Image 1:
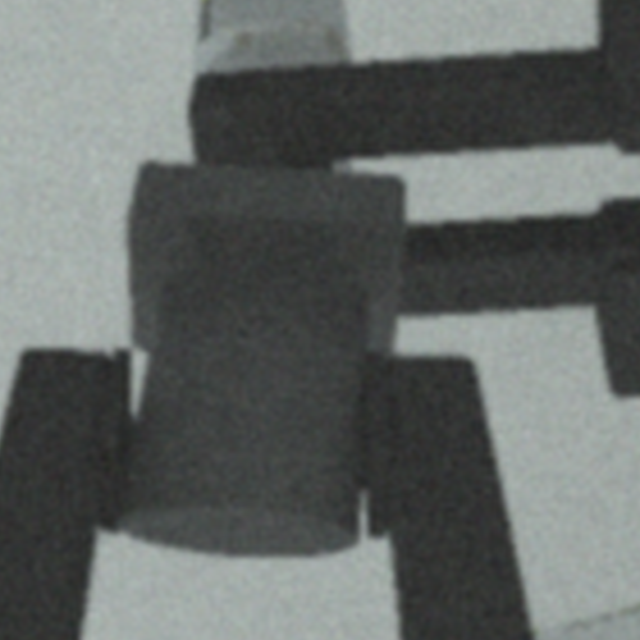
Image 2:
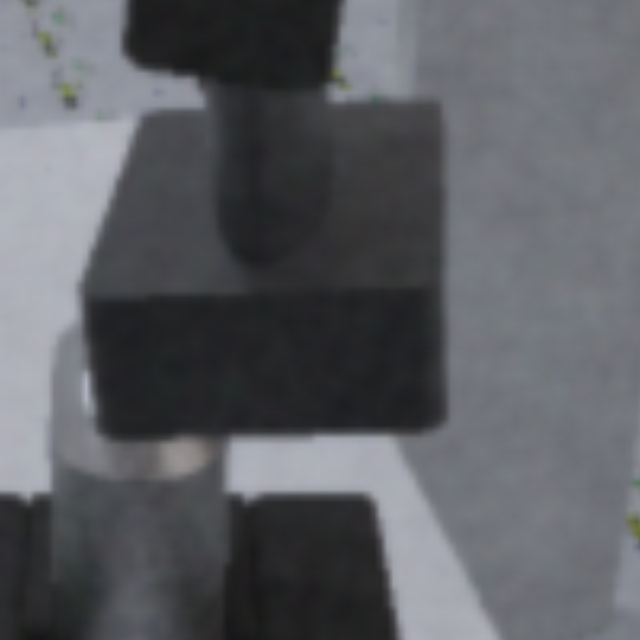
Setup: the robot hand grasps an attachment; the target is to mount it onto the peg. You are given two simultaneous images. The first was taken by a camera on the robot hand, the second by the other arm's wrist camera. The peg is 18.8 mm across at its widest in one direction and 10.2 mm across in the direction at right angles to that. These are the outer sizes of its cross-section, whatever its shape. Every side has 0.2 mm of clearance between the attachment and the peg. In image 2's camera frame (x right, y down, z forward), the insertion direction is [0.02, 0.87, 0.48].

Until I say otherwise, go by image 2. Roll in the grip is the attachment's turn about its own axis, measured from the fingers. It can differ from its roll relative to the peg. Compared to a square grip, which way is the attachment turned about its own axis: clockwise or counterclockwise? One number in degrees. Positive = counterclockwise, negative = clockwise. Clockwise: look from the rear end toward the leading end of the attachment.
0
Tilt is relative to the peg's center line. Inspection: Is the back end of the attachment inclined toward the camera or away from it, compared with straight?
The back end is inclined 5° away from the camera.
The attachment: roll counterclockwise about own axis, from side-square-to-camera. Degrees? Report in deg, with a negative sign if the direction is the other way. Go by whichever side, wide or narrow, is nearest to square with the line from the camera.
-6
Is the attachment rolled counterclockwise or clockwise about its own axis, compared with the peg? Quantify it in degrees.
Clockwise, 7°
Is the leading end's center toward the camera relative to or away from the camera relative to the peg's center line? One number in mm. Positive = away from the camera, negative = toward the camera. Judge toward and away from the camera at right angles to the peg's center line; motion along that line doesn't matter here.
+0.7
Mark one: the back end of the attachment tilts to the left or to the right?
left
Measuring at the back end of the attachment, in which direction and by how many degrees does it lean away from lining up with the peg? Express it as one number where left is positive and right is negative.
+6°
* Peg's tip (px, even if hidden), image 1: x=280, y=293
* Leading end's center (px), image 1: x=269, y=238
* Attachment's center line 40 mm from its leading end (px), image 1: x=237, y=531
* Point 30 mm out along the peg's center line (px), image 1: x=286, y=477
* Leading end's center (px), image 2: x=286, y=325
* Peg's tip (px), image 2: x=139, y=359
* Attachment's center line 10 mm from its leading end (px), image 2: x=274, y=163
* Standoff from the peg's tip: 2.1 mm
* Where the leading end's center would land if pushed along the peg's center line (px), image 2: x=285, y=355
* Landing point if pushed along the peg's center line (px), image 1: x=269, y=227
